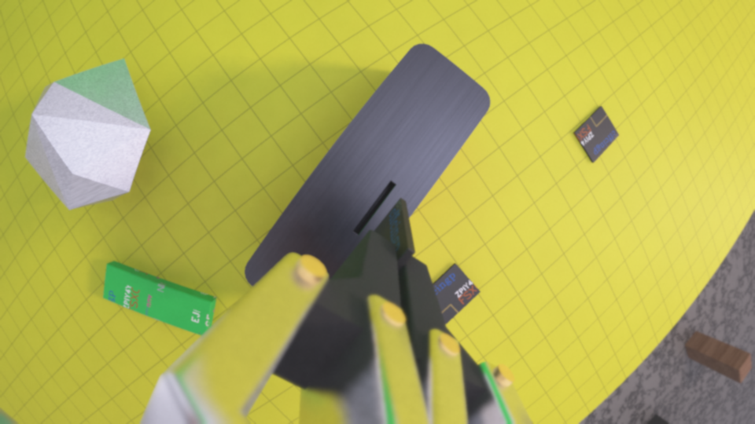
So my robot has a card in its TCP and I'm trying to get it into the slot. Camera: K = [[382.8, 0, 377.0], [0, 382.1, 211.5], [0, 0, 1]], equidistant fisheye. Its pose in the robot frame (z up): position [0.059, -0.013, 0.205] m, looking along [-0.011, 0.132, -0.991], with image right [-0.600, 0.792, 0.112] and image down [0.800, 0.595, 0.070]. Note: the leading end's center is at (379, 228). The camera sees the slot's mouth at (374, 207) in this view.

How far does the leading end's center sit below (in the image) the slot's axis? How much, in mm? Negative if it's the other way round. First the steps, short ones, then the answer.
Leading end at (379, 228), slot at (374, 207)
Gap along the axis ≈ 28.8 mm
Pushed straight in, it lands at (371, 219)
Its miss has a component of 12.0 px toward the bottom of the picture
Scale that way ≈ 2.59 px/mm
Offset = 12.0 / 2.59 = 4.6 mm
So: +4.6
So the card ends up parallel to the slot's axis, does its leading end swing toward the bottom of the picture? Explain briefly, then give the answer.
Leading end at (379, 228)
10 mm back along its center line: (380, 243)
If it were straight, that would be at (384, 232)
The difference has a component of 11.3 px toward the bottom of the picture
At about 3.46 px/mm, that's 11.3 / 3.46 = 3.3 mm
Its tail end leans asin(3.3 / 10) = 19° that way, so its leading end points toward the top of the picture
So: yes
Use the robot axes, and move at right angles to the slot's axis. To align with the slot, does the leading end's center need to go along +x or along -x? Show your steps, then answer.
Move right ≈ 1.4 mm, along [-0.60, 0.80, 0.00]
Move toward the bottom of the picture ≈ -4.7 mm, along [0.80, 0.60, 0.00]
x: 1.4 × -0.6 + -4.7 × 0.8 = -4.6 mm
So: -x
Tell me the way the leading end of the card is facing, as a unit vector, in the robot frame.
[-0.32, -0.11, -0.94]
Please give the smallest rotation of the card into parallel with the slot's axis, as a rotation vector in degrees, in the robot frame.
[7, -19, 0]
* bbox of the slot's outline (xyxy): [353, 180, 396, 235]
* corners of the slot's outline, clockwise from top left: (391, 180), (396, 184), (358, 235), (353, 231)
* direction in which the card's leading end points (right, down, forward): [0.00, -0.39, 0.92]
